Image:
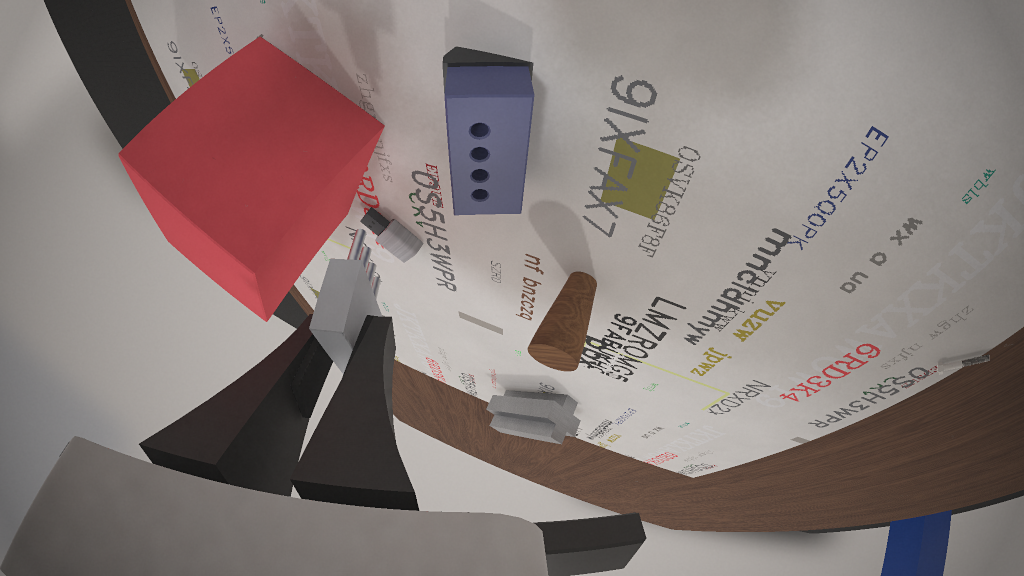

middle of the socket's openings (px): [479, 165]
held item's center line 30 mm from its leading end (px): [347, 345]
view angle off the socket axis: 42 degrees
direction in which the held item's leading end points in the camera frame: [0.02, -0.84, 0.55]

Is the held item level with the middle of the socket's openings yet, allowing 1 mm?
no
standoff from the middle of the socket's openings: 12 mm
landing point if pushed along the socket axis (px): [374, 227]
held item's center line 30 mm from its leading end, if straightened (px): [358, 348]
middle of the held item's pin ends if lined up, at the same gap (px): [480, 197]

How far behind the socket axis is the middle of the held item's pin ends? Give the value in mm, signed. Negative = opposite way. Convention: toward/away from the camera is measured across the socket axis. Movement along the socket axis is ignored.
31

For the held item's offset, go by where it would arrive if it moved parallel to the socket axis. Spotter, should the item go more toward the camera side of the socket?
Yes

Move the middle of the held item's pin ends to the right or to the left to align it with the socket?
right

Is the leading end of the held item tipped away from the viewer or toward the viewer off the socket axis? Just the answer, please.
away

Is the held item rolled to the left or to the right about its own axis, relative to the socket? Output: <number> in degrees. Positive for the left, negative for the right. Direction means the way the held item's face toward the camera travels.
-2

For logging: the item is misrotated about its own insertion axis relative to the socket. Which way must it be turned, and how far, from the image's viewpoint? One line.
counterclockwise 2 degrees

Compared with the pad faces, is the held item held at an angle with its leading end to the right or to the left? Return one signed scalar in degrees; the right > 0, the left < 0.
3

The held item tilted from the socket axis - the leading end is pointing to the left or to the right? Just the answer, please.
right

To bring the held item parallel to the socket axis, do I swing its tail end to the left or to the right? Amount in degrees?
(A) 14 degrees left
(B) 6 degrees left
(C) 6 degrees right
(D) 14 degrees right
C
